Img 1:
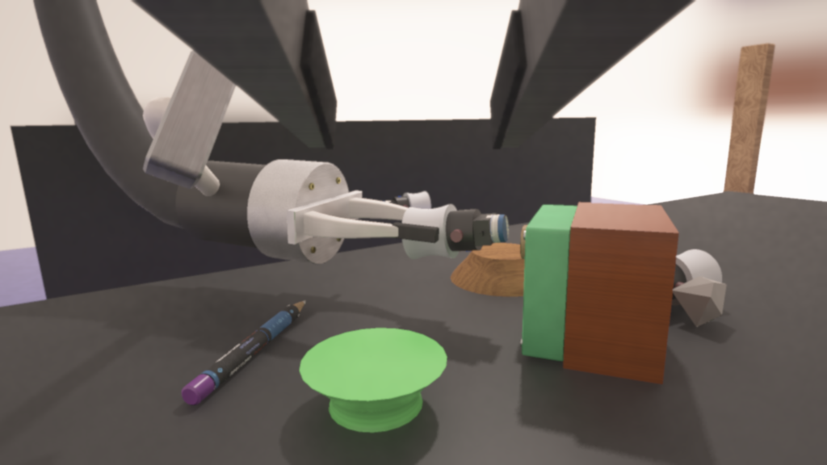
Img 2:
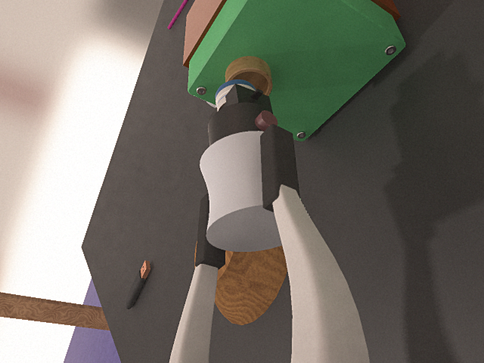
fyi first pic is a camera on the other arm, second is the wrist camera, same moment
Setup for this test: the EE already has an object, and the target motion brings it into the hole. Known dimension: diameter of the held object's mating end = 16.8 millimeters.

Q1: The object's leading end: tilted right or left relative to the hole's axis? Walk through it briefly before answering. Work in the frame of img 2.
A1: Leading end at (235, 94)
50 mm back along its center line: (253, 201)
If it were straight, that would be at (240, 196)
The difference has a component of 13.0 px right
At about 3.02 px/mm, that's 13.0 / 3.02 = 4.3 mm
Its back end leans asin(4.3 / 50) = 5° that way, so its leading end points left
Answer: left

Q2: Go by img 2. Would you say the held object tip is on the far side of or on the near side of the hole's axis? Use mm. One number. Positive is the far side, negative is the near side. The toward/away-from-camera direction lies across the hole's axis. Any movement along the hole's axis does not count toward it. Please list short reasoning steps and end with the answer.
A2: Img 2: leading end at (235, 94), hole at (249, 87)
Img 1: leading end at (505, 228), hole at (522, 241)
Let g be the gap along the axis, d the offset away from img 2's camera, and s the offset to the right in img 2
s ≈ -5.7 mm
In img 2 it looks 2.1 mm out along the axis: 0.64 g + 0.77 d + 0.02 s = 2.1
In img 1 it looks 10.5 mm out along the axis: 0.99 g - 0.14 d + 0.05 s = 10.5
Solving: g = 10.1 mm, d = -5.5 mm
Answer: -5.5

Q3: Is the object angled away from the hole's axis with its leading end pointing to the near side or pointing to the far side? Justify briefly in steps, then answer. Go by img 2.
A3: If it were straight, the object would be seen about 41° from end-on
It's seen about 45° from end-on
Its back end leans 45 - 41 = 4° to the far side, so its leading end points to the near side
Answer: near side
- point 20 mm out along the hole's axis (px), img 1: (489, 239)
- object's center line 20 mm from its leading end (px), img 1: (473, 230)
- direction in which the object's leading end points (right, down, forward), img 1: [0.91, -0.05, -0.41]
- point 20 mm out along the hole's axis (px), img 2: (251, 120)
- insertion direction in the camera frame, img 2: [-0.04, -0.80, 0.60]
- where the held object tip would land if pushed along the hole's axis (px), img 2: (235, 78)
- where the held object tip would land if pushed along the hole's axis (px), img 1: (522, 229)

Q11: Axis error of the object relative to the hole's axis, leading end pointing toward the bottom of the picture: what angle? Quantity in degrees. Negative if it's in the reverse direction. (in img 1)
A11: -6

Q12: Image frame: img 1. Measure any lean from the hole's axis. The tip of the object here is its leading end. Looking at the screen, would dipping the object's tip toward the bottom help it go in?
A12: Yes
